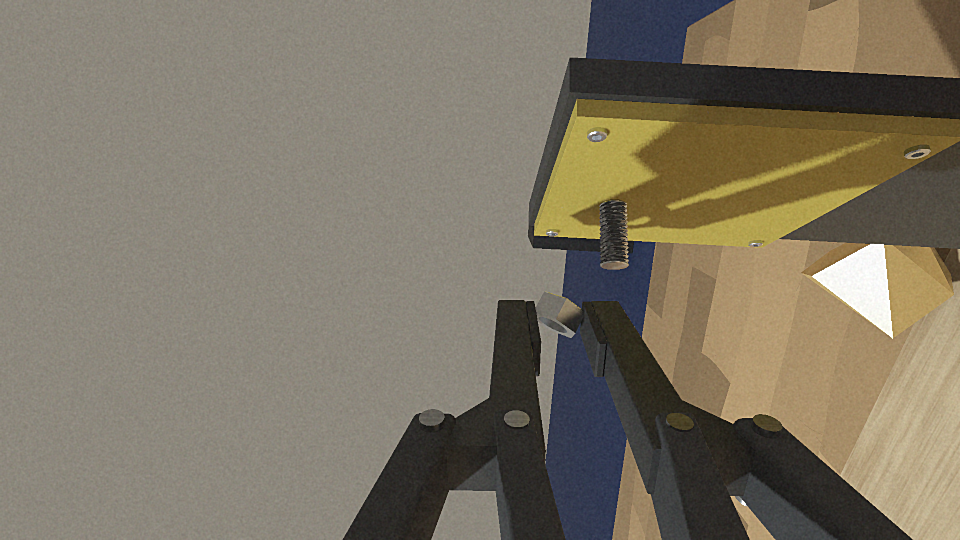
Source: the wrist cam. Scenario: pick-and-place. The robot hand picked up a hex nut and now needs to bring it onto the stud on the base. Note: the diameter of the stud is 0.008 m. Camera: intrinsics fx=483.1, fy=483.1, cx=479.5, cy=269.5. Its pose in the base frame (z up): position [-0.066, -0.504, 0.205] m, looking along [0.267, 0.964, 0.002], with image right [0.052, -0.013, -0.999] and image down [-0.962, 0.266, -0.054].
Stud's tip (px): [614, 266]
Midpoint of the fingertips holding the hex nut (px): [557, 316]
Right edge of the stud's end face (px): [628, 266]
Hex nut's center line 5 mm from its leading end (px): [555, 319]
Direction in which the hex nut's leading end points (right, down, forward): [0.49, -0.83, 0.26]
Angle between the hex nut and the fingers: 55°
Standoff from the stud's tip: 10.7 mm
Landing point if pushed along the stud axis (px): [563, 268]
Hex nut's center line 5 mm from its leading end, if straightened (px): [563, 321]
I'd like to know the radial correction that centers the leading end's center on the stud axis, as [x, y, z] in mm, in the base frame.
[0.0, -5.4, -13.4]
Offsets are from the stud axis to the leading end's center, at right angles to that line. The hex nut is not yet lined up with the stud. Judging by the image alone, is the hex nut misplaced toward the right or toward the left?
Toward the left
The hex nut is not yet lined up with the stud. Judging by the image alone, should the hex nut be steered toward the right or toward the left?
Toward the right
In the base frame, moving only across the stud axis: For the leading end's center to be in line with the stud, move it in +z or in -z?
-z
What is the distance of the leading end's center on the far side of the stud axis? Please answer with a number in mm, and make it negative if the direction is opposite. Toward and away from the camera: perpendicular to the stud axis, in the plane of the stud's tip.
+2.2
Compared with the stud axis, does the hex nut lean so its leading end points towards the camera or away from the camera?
Away
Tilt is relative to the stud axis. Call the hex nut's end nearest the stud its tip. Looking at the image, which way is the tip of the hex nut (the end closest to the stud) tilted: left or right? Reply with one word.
right
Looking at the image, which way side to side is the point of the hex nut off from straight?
Right
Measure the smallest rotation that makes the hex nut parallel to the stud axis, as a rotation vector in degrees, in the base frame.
[0, -26, -2]
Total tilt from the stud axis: 26°
